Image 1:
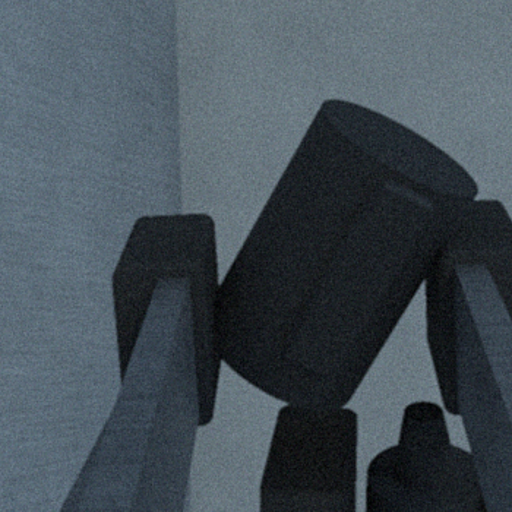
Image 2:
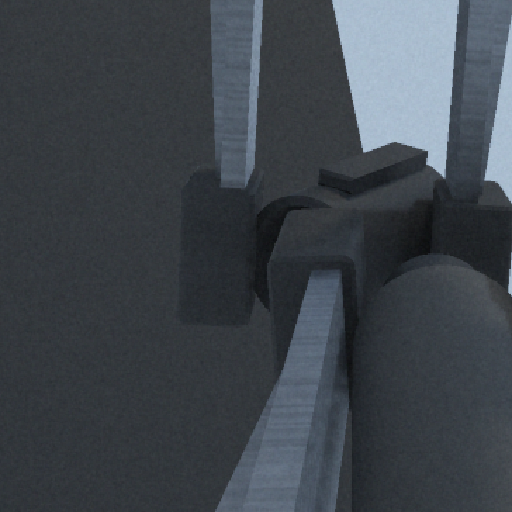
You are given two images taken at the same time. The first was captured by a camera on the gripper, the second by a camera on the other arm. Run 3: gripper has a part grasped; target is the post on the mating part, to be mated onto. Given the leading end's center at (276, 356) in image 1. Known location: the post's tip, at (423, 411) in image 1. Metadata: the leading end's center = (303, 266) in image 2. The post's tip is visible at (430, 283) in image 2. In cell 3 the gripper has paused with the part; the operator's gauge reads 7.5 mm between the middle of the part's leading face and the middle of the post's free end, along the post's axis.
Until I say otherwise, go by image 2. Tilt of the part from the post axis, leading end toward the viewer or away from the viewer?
Toward

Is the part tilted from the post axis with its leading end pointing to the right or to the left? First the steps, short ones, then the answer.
Leading end at (303, 266)
20 mm back along its center line: (375, 232)
If it were straight, that would be at (308, 222)
The difference has a component of 66.5 px to the right
At about 6.48 px/mm, that's 66.5 / 6.48 = 10.3 mm
Its rear end leans asin(10.3 / 20) = 31° that way, so its leading end points to the left
So: Left
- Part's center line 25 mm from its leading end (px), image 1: (379, 182)
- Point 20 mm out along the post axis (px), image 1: (419, 257)
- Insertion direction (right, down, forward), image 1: [0.06, 0.95, 0.30]
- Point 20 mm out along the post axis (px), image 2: (421, 236)
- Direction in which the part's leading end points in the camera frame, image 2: [-0.49, 0.16, -0.86]
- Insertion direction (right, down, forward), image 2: [0.03, 0.23, -0.97]
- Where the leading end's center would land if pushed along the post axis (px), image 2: (300, 285)
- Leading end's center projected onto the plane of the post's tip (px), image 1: (280, 411)
